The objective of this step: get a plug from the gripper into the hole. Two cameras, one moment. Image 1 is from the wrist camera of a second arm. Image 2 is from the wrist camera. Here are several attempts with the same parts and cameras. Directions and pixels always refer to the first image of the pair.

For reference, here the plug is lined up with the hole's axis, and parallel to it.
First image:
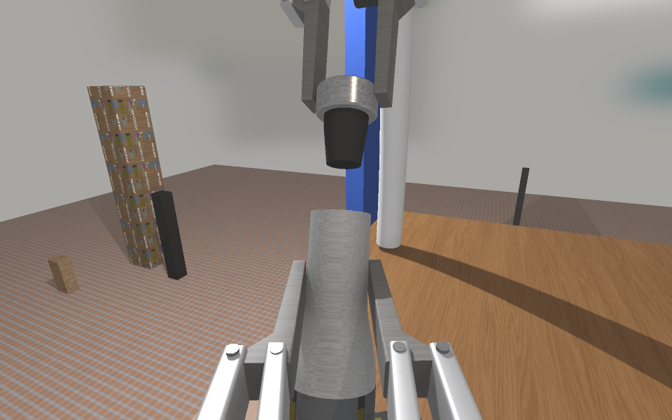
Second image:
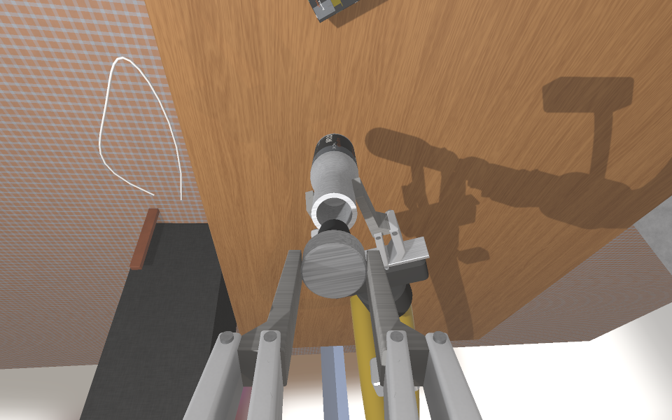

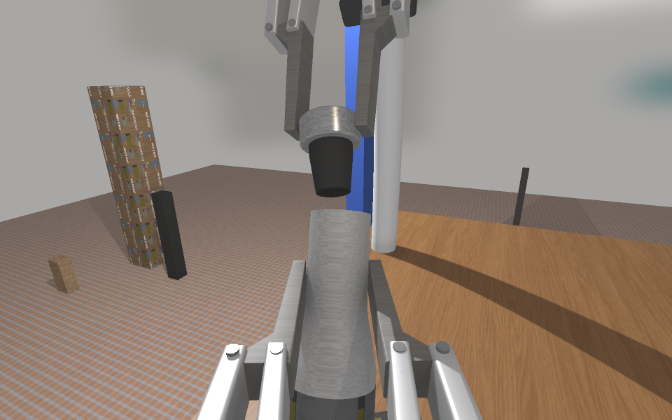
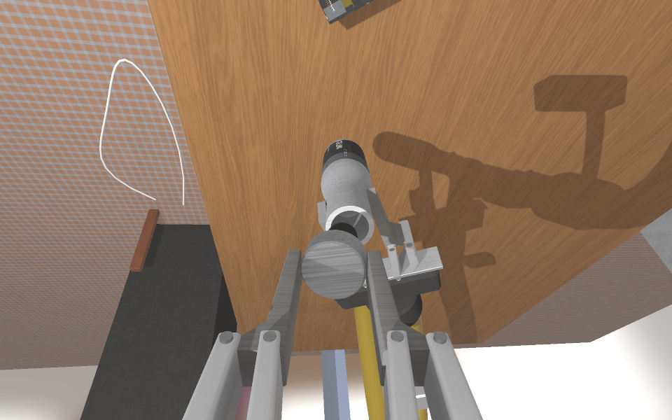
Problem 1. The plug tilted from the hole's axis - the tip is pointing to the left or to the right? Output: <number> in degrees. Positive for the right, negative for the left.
6
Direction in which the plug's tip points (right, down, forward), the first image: [0.06, 0.97, -0.22]
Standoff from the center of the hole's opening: 11.2 mm
